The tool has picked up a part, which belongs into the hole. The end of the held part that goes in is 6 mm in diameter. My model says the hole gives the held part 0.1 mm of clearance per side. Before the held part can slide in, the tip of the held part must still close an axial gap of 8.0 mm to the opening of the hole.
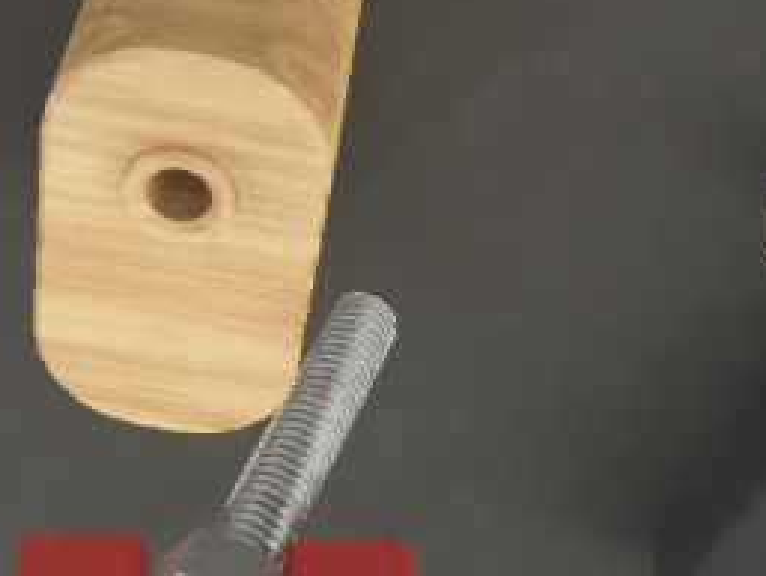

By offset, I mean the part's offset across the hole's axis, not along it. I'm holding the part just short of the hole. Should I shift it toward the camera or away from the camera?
I should shift it toward the camera.
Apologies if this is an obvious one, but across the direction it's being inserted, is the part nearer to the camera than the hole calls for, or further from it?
further
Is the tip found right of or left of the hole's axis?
right
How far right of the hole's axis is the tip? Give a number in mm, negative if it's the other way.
19
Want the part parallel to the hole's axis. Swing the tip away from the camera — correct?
no
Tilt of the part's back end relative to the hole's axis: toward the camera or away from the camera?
toward
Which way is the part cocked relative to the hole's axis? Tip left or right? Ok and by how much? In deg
right, 12.4 degrees
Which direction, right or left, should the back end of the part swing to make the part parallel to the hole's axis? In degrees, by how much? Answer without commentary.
right, 12.4 degrees
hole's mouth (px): (176, 201)
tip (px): (366, 318)
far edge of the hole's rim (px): (172, 227)
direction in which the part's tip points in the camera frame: [0.37, -0.51, 0.78]
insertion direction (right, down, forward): [0.17, -0.62, 0.76]
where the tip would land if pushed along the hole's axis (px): (375, 258)
